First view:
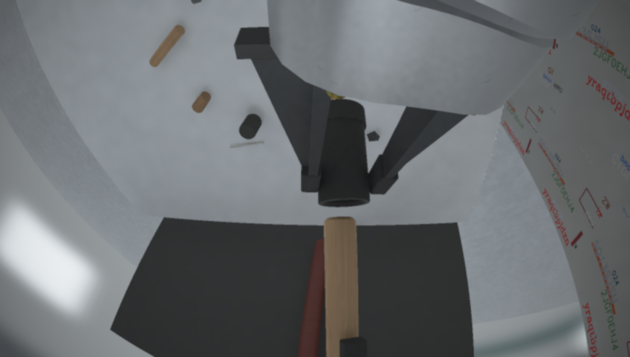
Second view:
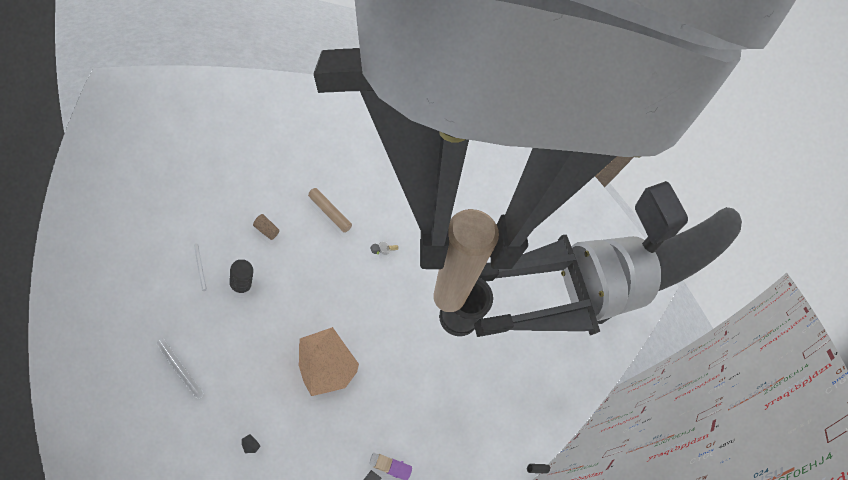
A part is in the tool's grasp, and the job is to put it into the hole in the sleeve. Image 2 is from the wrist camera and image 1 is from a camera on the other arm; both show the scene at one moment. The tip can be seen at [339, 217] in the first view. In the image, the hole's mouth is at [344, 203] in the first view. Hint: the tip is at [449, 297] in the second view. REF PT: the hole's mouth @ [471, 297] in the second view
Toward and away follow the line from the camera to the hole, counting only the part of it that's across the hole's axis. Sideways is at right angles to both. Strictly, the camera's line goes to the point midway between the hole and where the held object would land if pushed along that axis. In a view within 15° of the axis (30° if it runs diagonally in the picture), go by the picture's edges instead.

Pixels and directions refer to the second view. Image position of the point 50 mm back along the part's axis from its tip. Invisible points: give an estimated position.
[459, 270]

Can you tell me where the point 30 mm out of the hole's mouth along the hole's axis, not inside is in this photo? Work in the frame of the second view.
[479, 282]

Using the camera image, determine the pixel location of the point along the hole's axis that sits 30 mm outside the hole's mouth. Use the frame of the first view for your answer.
[345, 255]

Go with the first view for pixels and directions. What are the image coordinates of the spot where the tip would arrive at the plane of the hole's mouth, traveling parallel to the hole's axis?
[339, 207]

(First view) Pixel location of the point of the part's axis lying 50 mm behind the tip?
[341, 296]

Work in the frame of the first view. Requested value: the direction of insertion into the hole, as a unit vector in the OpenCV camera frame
[-0.02, -0.96, 0.27]

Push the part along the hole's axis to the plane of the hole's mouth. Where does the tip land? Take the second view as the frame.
[448, 300]

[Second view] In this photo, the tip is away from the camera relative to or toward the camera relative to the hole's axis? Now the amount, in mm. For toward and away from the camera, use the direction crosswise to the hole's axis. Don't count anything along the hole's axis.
toward, 8.8 mm

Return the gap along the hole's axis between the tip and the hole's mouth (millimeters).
6.7 mm

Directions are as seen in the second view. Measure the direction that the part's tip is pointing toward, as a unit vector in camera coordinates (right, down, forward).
[-0.04, 0.43, 0.90]
